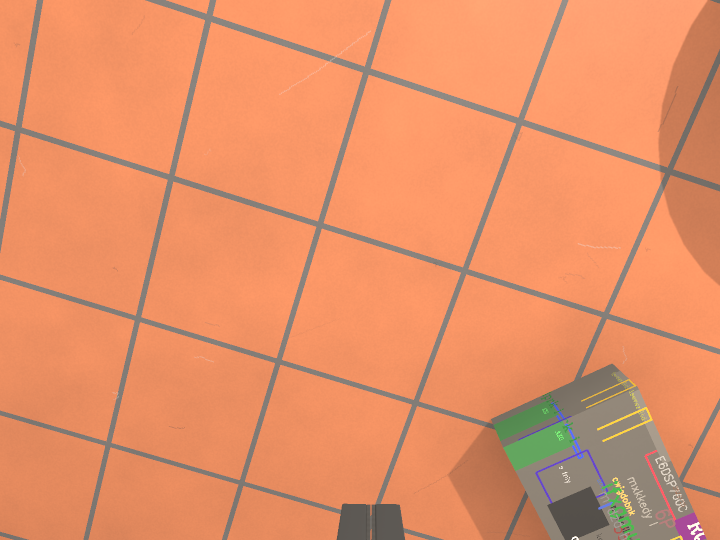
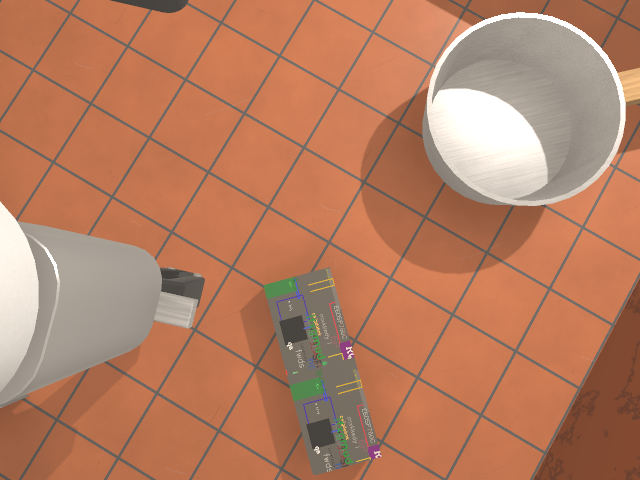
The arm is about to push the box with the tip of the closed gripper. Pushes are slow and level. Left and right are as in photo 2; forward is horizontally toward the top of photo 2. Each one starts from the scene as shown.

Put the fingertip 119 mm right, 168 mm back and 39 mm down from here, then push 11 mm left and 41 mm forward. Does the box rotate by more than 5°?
No.

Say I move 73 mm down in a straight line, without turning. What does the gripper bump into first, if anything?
The table

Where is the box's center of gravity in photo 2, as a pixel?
[321, 366]

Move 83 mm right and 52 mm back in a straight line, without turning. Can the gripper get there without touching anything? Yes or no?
Yes

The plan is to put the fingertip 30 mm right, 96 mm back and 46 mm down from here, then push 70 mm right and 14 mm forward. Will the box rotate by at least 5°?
Yes

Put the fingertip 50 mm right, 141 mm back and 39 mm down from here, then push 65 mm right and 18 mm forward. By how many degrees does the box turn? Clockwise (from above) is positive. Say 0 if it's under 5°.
-25

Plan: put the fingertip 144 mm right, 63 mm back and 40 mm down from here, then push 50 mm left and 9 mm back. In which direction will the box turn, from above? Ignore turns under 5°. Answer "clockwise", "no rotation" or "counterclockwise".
clockwise

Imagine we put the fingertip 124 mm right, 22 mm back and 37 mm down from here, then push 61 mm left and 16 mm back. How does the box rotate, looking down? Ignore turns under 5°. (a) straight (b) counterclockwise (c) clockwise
b

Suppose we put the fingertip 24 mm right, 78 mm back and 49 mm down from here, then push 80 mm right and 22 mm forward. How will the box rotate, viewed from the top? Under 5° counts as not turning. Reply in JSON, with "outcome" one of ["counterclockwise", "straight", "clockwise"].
{"outcome": "clockwise"}
